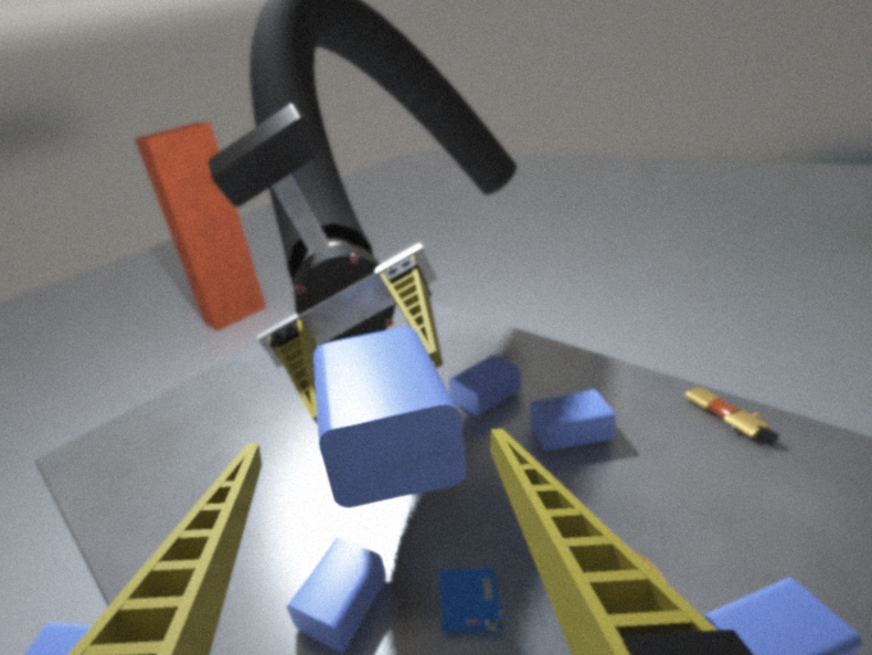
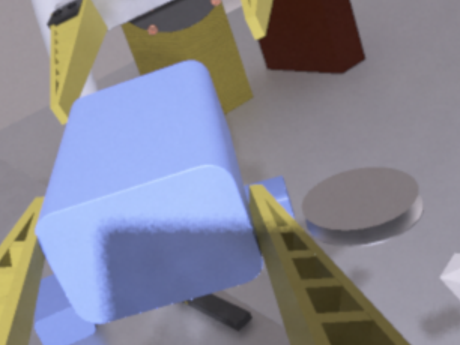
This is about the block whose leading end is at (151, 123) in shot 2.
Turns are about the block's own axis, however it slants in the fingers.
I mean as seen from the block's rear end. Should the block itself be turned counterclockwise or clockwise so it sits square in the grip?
Clockwise
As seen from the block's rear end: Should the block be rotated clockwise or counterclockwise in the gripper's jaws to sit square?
Clockwise
